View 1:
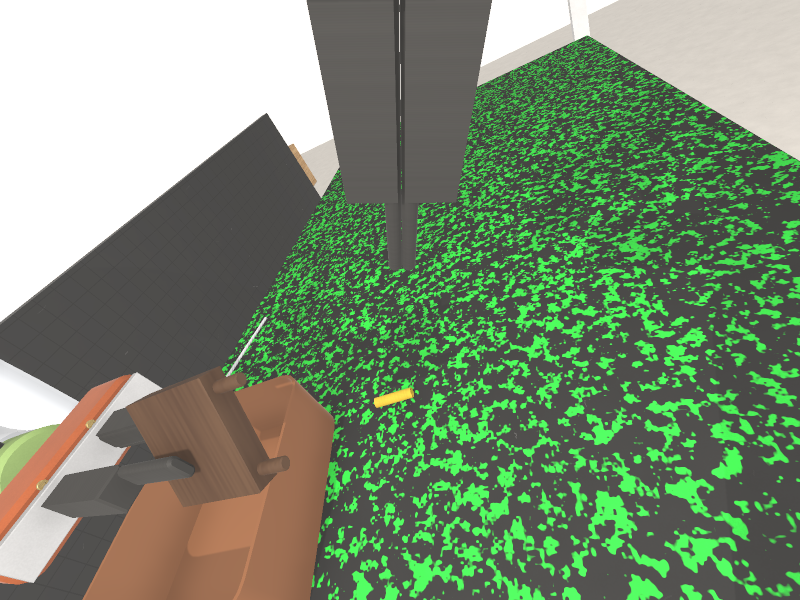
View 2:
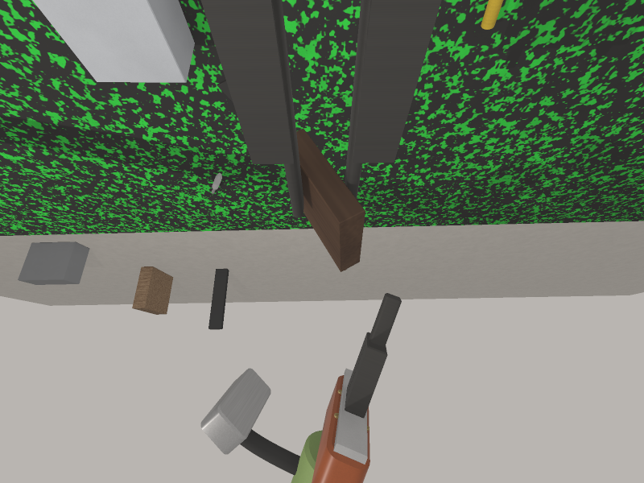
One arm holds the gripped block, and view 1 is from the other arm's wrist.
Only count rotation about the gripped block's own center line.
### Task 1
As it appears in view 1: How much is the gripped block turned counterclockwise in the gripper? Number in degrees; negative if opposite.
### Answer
-28
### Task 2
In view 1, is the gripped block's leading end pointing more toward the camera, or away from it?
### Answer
Toward
